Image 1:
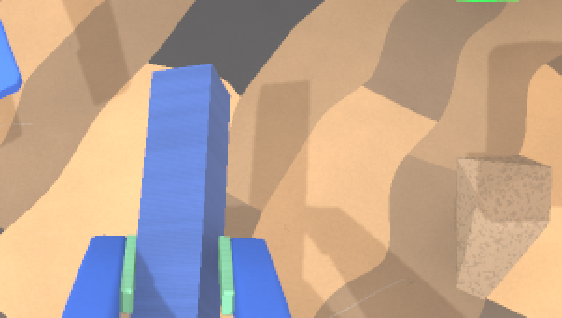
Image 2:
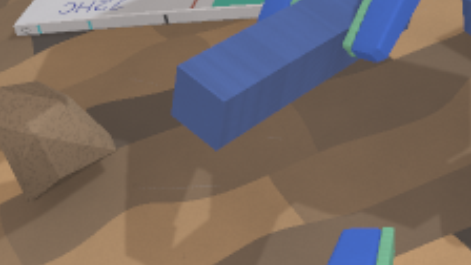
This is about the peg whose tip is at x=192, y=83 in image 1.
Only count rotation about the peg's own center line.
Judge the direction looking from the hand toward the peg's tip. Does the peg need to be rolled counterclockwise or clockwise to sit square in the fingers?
clockwise

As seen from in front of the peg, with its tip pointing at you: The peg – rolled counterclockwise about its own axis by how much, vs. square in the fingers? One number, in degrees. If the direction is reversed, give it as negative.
-20.4

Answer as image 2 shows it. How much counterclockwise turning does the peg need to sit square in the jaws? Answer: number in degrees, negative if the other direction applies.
20.4

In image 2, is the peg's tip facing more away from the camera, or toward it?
toward

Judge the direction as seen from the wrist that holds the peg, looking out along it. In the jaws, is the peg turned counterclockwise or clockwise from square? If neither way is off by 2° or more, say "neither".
counterclockwise
